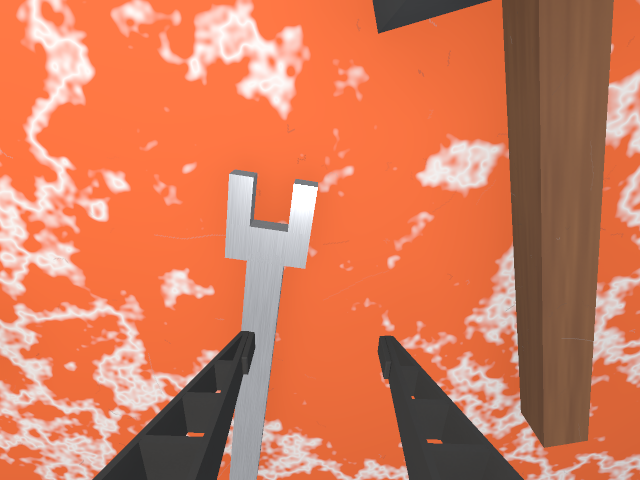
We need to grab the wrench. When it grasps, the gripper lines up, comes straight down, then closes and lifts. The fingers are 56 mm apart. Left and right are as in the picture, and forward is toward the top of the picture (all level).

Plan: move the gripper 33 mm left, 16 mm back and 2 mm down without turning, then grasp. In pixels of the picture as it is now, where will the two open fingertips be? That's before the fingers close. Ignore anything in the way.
(190, 363) and (307, 367)

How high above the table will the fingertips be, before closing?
18 mm

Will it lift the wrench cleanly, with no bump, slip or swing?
No.
